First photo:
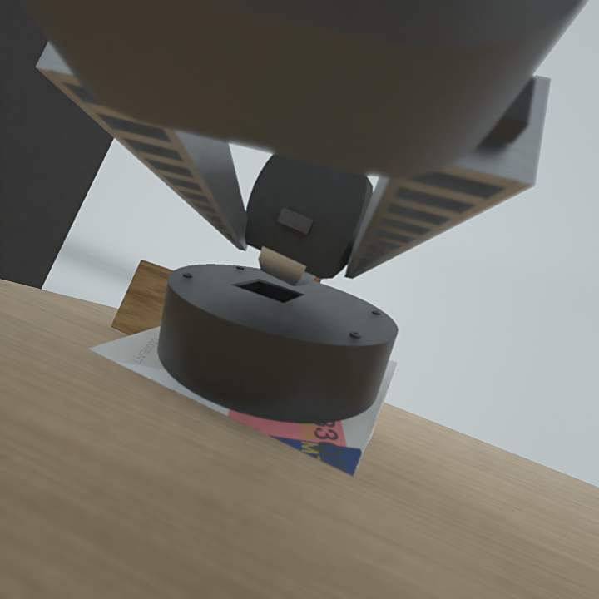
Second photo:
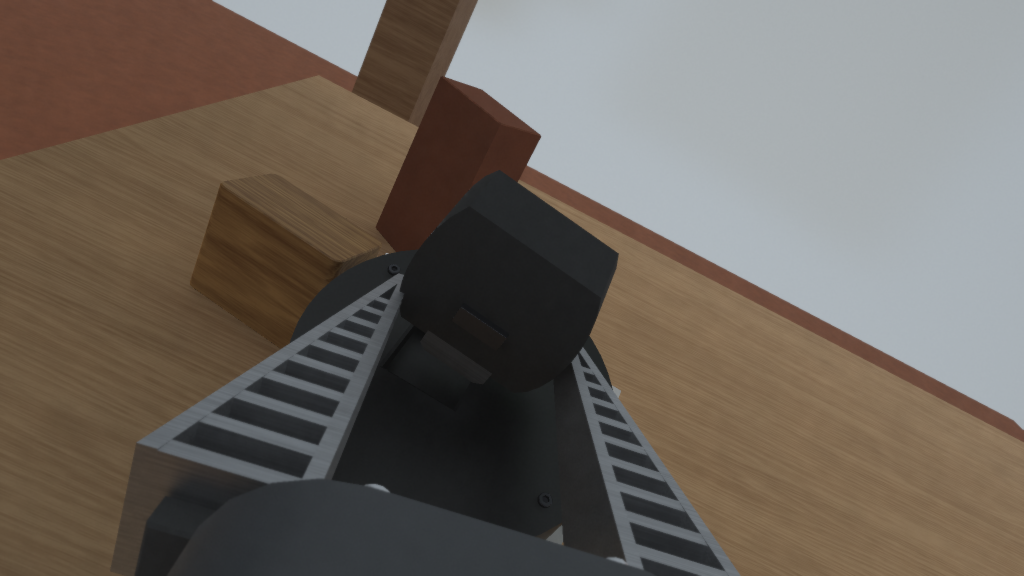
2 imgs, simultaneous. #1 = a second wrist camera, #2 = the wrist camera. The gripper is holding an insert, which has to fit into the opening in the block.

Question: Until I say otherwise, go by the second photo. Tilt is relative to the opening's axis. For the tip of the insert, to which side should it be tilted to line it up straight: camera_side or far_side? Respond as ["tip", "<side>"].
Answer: ["tip", "far_side"]
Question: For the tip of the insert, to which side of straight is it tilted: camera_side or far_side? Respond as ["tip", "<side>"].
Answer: ["tip", "camera_side"]
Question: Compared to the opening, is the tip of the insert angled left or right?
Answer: Left.
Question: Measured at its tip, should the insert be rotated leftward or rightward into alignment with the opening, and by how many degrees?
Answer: Rightward, 8°
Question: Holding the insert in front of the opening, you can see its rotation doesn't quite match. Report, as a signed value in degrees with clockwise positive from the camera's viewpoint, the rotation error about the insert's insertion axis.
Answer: -2 degrees
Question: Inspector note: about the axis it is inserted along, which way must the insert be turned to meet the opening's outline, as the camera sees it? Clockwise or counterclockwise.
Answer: clockwise
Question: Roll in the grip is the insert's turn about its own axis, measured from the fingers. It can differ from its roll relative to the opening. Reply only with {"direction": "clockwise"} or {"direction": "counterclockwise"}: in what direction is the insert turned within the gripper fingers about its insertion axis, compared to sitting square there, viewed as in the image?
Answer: {"direction": "clockwise"}
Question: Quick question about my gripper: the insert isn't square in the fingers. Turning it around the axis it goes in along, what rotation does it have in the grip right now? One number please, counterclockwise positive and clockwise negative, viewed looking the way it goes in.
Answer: -13°
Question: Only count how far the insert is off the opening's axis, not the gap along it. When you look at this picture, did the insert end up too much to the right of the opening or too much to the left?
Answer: right
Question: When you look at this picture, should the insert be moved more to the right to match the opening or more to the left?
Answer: left
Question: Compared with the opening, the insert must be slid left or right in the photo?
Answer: Left
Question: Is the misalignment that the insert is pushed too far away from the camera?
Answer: Yes
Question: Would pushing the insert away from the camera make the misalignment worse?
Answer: Yes
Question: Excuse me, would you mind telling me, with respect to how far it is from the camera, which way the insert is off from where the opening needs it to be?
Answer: Too far from the camera
